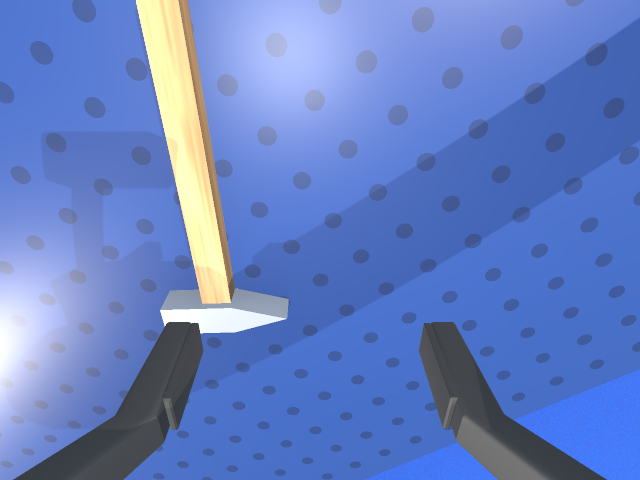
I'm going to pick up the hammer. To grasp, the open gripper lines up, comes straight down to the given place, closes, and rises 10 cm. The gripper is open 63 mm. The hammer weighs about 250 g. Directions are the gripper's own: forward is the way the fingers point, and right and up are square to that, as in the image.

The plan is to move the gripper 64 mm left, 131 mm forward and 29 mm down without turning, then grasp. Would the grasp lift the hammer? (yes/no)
yes
